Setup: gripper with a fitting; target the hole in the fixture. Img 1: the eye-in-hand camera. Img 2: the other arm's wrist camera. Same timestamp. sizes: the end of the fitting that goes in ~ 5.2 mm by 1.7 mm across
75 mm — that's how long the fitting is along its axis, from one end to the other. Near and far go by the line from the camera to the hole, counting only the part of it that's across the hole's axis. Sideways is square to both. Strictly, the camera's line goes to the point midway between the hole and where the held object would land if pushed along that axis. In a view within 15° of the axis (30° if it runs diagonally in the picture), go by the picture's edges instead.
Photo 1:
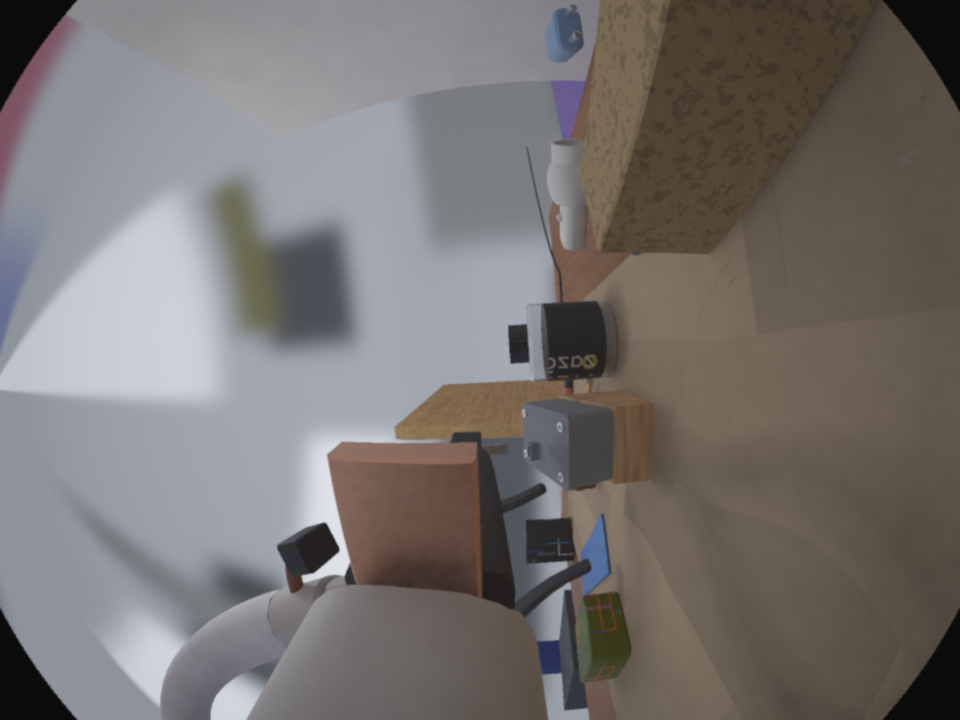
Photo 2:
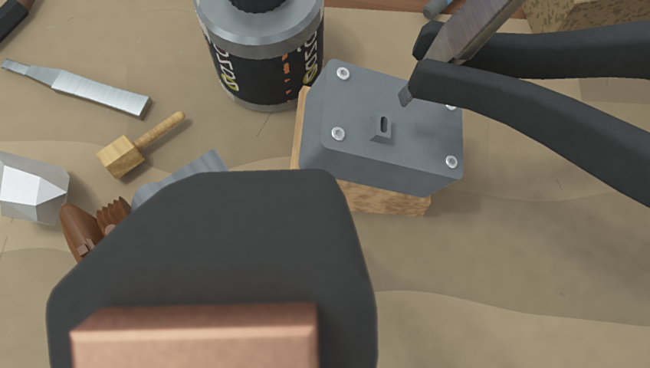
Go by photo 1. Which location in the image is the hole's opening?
(528, 451)

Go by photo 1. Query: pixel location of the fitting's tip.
(507, 448)

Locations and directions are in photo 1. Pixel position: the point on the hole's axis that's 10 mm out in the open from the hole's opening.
(510, 454)

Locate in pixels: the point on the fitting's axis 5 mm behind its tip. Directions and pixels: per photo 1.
(497, 449)

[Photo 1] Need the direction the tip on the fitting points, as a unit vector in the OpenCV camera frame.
[0.98, -0.02, 0.22]

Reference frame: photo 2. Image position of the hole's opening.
(383, 124)

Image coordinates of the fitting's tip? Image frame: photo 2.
(401, 100)

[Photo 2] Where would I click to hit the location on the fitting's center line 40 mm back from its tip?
(480, 16)

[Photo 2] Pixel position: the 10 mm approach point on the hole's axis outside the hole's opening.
(398, 111)

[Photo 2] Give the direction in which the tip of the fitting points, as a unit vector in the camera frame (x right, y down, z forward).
[-0.33, 0.36, 0.87]

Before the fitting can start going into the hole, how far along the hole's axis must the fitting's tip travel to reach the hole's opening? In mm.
11.3 mm

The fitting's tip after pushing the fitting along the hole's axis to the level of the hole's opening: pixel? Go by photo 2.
(384, 115)

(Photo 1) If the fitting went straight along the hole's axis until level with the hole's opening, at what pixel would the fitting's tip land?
(528, 445)

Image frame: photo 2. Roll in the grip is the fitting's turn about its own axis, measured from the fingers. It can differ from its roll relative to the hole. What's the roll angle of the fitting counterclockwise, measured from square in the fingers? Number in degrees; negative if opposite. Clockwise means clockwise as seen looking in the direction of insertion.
+23.6

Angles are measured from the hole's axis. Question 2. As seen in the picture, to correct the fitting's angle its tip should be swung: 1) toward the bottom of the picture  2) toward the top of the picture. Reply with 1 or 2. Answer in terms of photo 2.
2

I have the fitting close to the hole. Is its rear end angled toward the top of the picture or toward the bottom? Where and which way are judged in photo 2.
Top

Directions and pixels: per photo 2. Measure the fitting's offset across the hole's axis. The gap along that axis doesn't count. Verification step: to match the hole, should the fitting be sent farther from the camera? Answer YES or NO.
NO

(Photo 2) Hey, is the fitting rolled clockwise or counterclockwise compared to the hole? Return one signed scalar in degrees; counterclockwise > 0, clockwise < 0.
+17.8
